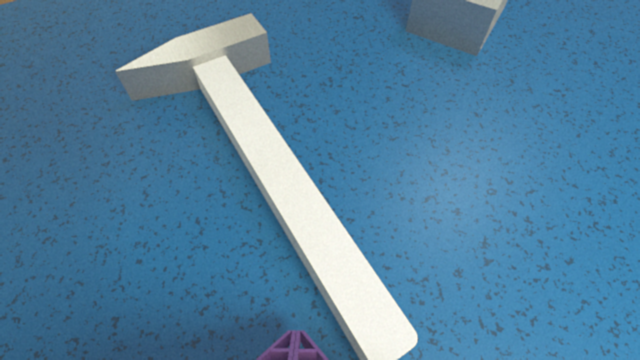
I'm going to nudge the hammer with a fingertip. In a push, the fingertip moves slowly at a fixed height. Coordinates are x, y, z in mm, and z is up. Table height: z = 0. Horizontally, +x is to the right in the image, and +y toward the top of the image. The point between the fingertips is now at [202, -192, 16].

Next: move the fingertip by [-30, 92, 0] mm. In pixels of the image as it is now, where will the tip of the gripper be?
[250, 163]

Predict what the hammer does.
It slides along with almost no turn.
